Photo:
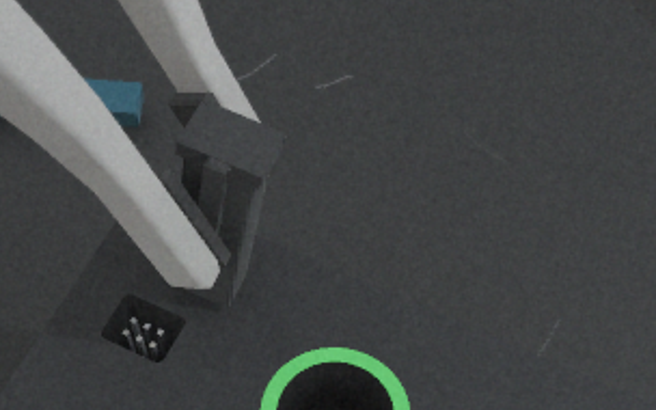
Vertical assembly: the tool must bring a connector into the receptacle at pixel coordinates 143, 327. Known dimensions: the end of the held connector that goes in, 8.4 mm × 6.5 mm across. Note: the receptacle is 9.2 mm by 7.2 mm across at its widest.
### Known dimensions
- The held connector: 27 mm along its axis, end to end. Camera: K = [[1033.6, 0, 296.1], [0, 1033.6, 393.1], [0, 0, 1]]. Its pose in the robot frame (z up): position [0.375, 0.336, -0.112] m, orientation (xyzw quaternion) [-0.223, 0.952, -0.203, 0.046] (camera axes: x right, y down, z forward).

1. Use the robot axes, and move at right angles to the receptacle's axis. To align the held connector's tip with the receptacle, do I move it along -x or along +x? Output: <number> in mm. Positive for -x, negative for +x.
-4.5
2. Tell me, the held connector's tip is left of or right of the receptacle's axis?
right
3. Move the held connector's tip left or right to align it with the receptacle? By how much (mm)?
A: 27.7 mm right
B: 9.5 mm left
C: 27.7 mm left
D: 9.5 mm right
B
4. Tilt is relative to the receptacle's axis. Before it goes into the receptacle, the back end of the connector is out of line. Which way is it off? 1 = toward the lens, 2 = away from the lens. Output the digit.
2
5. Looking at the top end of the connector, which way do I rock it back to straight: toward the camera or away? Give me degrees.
Toward the camera, 1.8°
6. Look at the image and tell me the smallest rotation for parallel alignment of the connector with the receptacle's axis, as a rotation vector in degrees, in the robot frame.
[-8, 7, 0]
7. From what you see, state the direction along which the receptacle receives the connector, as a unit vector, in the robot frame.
[0.00, 0.00, -1.00]
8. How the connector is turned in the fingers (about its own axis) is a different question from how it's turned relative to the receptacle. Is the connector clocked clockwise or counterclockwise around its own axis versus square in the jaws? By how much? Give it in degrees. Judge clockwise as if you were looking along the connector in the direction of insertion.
0.5° clockwise
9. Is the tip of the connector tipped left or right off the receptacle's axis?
left
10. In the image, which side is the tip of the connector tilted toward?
Left
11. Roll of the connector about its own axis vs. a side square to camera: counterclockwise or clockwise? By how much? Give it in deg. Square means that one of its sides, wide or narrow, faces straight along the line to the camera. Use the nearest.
15.6° clockwise
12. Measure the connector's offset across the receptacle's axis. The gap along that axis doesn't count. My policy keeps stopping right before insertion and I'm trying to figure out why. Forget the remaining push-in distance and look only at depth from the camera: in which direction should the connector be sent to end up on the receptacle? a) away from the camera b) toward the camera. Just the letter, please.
b
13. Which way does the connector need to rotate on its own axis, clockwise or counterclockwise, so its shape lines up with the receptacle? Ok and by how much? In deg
4.8° clockwise
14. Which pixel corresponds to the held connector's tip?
(208, 278)
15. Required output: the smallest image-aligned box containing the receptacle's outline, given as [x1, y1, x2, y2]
[98, 292, 188, 364]
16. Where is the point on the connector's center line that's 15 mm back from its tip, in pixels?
(220, 206)
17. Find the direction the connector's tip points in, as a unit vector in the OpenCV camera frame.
[-0.17, 0.47, 0.87]
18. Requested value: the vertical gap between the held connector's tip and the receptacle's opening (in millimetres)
1.5
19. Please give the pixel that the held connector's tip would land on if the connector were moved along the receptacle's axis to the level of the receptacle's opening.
(209, 284)
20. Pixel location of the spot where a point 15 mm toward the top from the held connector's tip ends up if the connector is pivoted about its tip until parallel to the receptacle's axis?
(198, 212)
